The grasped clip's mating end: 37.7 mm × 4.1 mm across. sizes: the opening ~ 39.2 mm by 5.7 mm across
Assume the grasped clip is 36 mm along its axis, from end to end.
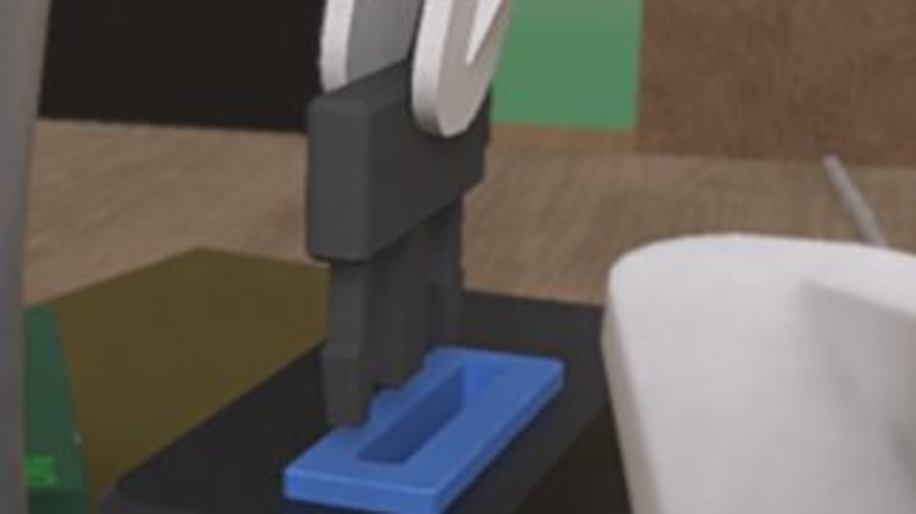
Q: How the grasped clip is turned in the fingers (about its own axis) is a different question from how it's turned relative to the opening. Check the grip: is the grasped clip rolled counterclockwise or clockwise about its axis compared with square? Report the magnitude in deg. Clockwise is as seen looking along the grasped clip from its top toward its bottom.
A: Counterclockwise, 1°
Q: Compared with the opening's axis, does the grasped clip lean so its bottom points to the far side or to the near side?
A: Far side
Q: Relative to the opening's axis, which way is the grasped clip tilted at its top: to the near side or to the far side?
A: Near side
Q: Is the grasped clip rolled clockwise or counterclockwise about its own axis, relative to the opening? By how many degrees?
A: 0°
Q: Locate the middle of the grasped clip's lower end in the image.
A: (396, 379)
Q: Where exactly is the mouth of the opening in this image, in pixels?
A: (436, 409)
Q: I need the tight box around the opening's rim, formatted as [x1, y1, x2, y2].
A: [351, 362, 508, 466]
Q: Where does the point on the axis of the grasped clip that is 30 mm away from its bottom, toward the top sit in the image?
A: (404, 124)
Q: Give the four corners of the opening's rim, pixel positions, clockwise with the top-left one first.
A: (351, 459), (465, 362), (508, 367), (401, 466)
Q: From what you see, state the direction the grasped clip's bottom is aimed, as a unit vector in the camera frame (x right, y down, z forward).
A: [-0.03, 0.94, 0.33]
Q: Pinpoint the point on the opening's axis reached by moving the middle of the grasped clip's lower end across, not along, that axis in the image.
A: (436, 380)
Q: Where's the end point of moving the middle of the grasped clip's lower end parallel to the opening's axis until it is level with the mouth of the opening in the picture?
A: (395, 408)
